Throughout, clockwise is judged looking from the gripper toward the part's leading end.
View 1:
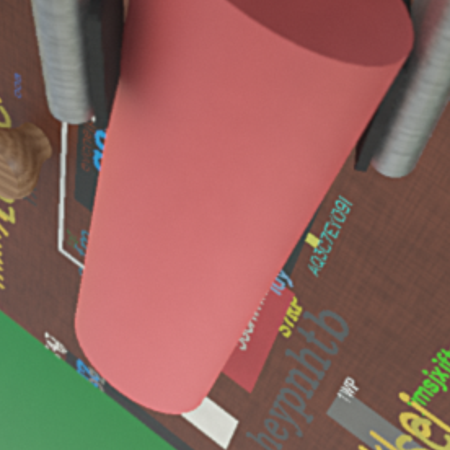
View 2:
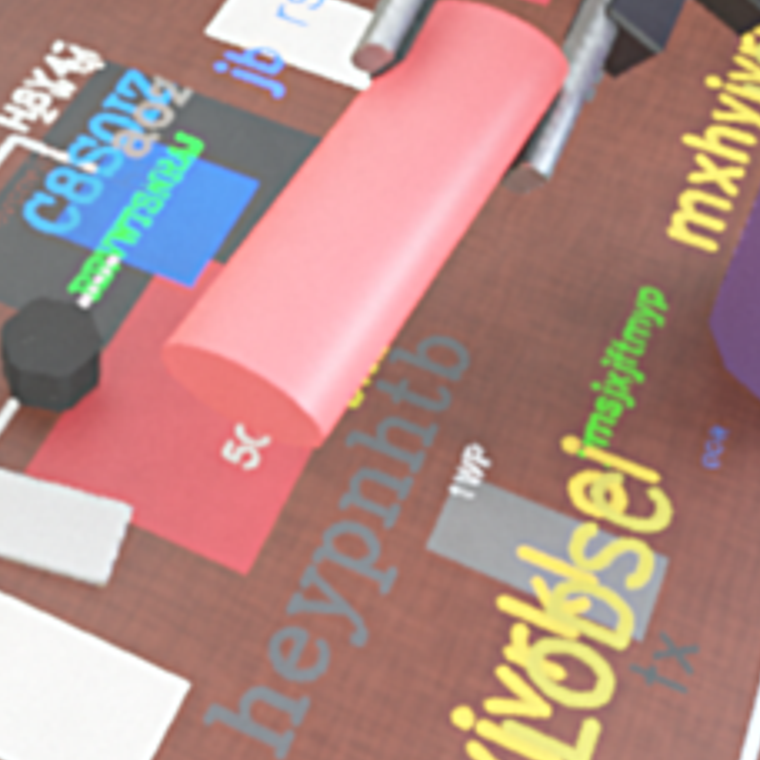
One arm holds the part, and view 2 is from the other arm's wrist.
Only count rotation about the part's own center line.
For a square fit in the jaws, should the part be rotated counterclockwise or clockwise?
Counterclockwise
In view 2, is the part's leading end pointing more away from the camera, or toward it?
Toward
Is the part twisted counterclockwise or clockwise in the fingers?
Clockwise
